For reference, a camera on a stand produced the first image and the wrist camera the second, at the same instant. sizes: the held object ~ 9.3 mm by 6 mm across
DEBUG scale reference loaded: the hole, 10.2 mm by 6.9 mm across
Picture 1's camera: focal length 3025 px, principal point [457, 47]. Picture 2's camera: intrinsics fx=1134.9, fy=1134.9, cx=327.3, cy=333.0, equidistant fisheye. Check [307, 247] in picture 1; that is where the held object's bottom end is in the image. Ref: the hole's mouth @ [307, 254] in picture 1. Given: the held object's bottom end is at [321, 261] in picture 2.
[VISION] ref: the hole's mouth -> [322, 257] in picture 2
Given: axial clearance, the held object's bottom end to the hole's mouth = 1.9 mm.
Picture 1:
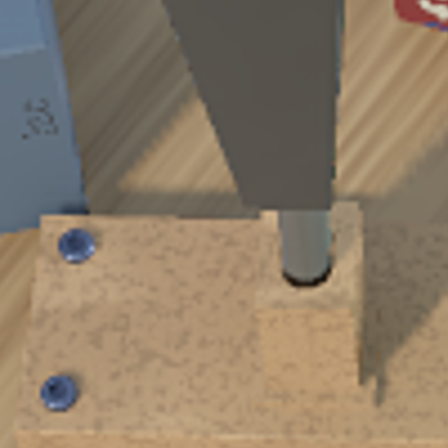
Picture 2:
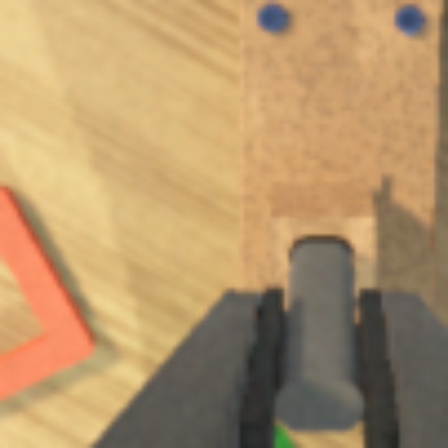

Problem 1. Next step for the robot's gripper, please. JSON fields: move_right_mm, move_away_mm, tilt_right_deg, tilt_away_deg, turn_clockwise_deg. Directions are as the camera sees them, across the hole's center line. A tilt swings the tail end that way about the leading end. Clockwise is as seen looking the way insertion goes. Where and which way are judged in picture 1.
{"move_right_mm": -0.1, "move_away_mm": 0.1, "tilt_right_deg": 0, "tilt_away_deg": 0, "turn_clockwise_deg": 0}
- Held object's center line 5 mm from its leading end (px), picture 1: [304, 228]
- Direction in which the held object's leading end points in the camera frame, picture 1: [0.01, 0.54, 0.84]
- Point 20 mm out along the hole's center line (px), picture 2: [321, 297]
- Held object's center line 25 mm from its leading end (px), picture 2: [321, 315]
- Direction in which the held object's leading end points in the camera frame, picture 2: [0.00, -0.34, 0.94]
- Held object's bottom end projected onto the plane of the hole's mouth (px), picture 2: [321, 257]
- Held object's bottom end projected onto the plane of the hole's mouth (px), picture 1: [307, 255]
